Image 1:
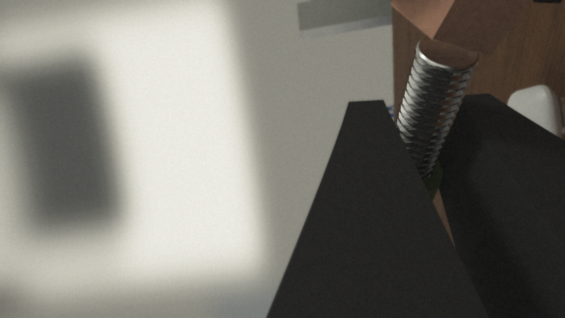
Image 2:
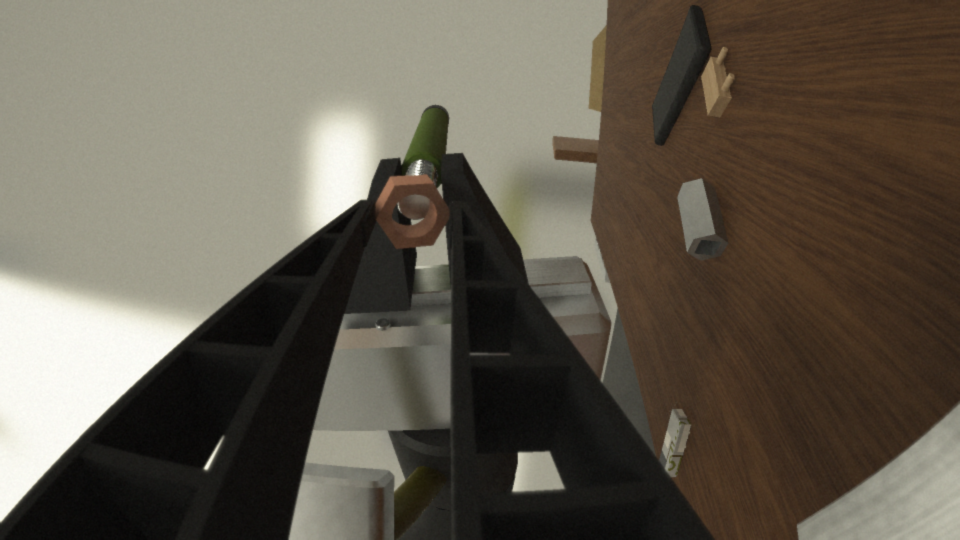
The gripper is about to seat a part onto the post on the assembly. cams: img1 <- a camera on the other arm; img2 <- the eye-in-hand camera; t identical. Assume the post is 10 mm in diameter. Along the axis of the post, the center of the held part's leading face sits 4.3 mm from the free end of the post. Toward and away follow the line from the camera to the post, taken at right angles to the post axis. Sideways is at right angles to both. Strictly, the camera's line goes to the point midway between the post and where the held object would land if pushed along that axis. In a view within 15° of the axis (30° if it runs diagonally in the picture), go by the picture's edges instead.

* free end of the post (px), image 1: (447,49)
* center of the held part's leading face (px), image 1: (445,21)
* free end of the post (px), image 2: (415,203)
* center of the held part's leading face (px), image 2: (408,205)
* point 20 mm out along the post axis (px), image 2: (408,235)
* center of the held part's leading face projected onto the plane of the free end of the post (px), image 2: (410,199)
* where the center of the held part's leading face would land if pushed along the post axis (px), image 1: (437,45)
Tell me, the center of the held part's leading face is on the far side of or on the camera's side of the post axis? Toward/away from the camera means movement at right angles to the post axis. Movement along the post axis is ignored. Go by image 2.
camera's side
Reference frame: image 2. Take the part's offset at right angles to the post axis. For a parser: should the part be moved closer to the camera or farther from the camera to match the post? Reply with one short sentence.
It should be moved farther from the camera.
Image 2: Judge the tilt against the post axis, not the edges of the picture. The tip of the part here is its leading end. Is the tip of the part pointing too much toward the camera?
No
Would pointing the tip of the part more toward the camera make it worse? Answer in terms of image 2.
No
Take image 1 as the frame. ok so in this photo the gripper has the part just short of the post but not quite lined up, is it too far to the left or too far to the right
too far to the left
